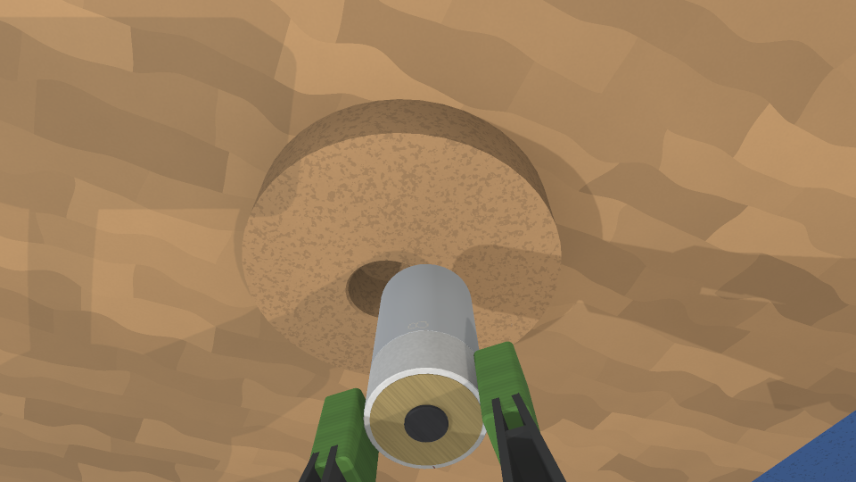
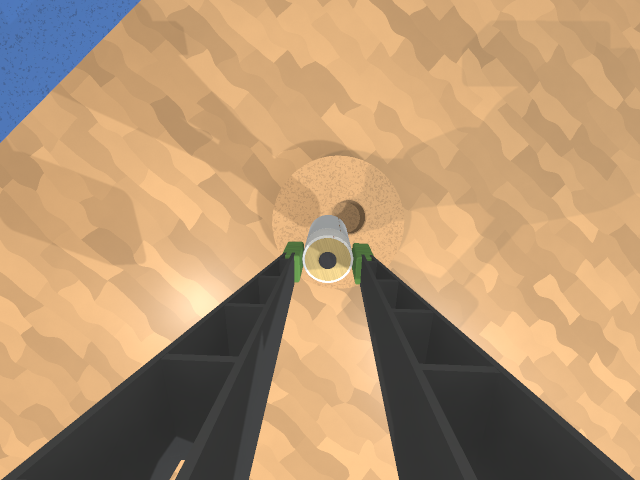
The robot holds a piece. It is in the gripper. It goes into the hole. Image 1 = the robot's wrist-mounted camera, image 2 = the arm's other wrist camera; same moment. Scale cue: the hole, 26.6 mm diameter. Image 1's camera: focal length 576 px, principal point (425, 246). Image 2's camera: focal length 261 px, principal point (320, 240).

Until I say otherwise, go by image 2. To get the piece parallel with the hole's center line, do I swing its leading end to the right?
No

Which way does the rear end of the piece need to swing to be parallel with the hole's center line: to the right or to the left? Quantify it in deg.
5° right

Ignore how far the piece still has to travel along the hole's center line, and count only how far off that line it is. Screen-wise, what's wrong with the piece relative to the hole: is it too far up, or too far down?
It's too far down on the screen.

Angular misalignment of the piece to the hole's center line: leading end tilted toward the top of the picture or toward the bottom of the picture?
Up

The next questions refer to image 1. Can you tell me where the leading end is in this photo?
(426, 304)

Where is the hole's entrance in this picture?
(387, 292)

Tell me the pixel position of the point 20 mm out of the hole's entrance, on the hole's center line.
(384, 336)

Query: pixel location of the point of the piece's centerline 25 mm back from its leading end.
(426, 353)

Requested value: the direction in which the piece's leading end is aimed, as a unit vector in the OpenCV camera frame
[0.00, -0.39, 0.92]

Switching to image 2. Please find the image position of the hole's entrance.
(348, 216)

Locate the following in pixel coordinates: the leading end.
(328, 233)

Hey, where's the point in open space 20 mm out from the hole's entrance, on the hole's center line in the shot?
(353, 215)

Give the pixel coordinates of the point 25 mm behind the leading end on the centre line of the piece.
(327, 244)

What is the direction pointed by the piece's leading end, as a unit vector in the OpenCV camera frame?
[0.03, -0.30, 0.95]

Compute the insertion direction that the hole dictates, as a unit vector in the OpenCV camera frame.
[-0.06, -0.05, 1.00]

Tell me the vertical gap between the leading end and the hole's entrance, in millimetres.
24.9

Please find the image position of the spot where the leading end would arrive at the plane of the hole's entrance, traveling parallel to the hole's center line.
(325, 232)

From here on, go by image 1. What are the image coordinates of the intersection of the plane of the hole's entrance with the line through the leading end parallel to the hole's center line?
(425, 250)

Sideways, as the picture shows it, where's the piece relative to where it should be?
Too far right

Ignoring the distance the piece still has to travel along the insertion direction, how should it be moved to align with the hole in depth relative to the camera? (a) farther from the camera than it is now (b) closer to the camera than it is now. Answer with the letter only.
a

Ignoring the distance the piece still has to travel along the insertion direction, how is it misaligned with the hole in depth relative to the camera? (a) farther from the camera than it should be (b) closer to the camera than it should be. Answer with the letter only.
b
